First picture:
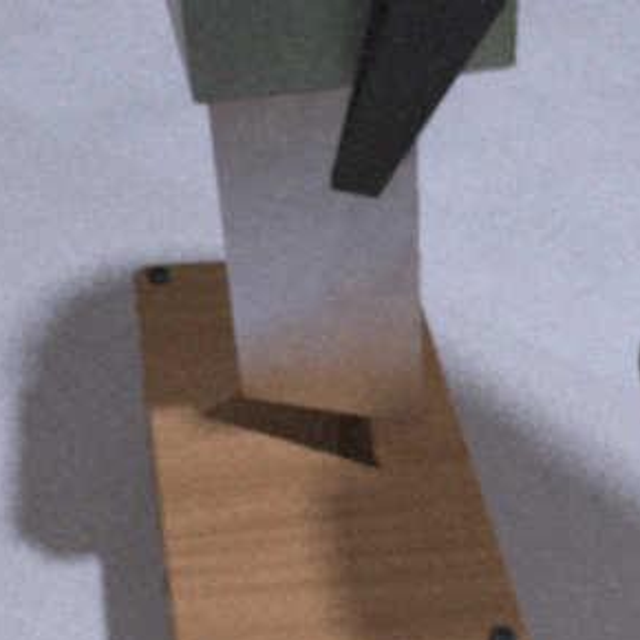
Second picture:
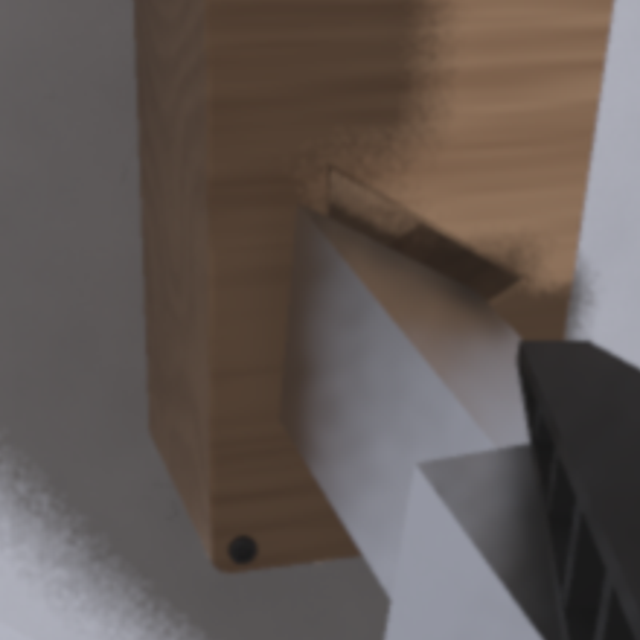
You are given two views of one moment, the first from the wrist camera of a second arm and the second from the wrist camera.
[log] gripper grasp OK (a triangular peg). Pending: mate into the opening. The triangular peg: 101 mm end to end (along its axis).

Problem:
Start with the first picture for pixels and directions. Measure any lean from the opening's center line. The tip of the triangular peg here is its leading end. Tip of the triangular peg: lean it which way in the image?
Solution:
Left
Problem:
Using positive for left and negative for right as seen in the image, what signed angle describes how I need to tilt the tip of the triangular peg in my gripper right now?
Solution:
6.5°
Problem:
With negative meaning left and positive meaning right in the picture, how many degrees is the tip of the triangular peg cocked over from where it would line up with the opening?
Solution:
6.5°
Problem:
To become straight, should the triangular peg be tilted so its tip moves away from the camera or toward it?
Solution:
It should be tilted so its tip moves away from the camera.
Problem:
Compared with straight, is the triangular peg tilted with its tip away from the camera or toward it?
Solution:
It's tilted with its tip toward the camera.
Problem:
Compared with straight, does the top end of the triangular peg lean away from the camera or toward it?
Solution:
away
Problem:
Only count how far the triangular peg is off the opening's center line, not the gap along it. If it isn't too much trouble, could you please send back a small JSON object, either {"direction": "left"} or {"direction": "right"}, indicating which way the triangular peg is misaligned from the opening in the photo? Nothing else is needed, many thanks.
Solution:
{"direction": "right"}
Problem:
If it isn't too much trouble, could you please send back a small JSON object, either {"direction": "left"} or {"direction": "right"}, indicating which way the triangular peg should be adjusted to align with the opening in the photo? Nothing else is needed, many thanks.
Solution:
{"direction": "left"}
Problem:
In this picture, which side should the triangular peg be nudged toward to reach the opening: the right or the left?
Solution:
It should be nudged toward the left.
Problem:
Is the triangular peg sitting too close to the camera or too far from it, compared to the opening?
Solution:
Too far
